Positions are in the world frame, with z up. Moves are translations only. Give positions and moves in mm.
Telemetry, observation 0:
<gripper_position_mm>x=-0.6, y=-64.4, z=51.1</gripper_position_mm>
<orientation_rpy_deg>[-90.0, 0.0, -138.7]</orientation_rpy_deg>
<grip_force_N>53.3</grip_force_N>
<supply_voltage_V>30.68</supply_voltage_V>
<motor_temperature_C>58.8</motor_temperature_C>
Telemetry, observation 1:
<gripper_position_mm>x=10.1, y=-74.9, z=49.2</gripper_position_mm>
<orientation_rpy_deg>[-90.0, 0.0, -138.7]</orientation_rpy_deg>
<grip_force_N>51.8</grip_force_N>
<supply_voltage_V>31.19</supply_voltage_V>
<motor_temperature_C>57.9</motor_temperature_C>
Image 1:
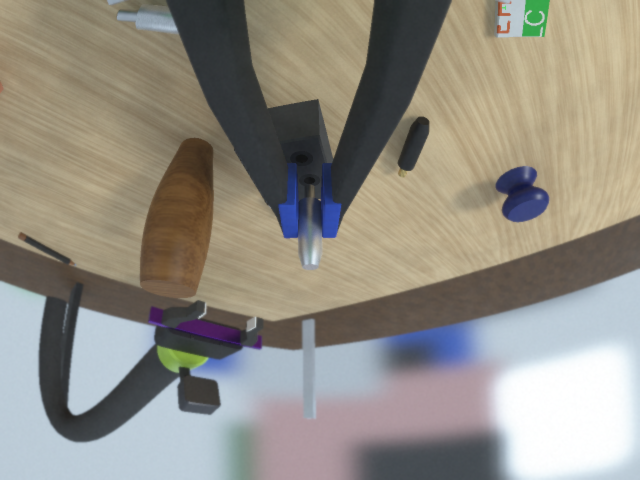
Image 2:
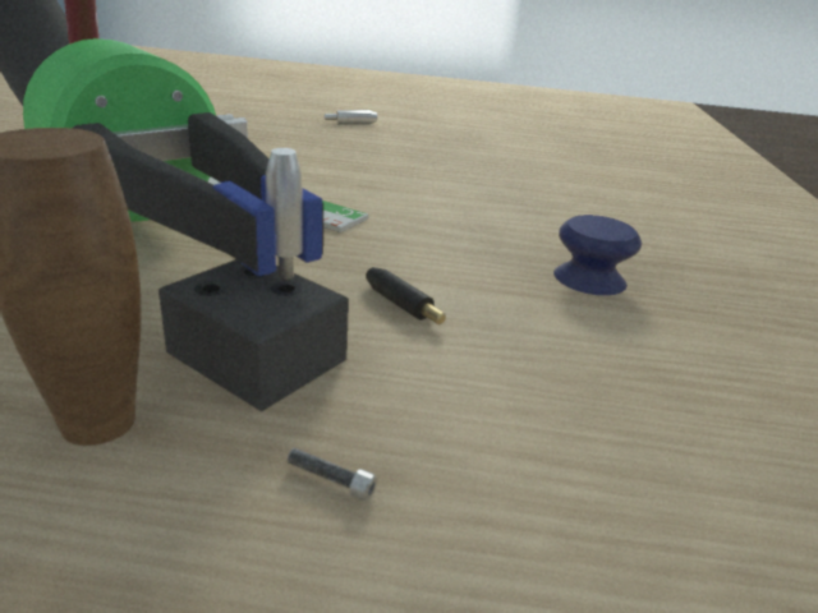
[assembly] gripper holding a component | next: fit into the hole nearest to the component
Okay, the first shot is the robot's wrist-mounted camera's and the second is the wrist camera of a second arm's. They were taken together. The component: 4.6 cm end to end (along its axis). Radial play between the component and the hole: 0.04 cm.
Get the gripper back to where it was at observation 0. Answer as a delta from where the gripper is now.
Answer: x=-10.7, y=10.5, z=1.9
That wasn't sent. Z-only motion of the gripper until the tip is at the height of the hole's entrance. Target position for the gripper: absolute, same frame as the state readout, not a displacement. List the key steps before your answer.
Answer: Now at x=10.1, y=-74.9, z=49.2
Move by x=0.0, y=0.0, z=-4.1
x: 10.1 + 0.0 = 10.1
y: -74.9 + 0.0 = -74.9
z: 49.2 - 4.1 = 45.1
Answer: x=10.1, y=-74.9, z=45.1
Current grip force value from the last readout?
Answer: 51.8 N
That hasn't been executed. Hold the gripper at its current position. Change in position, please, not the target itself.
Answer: x=0.0, y=0.0, z=0.0
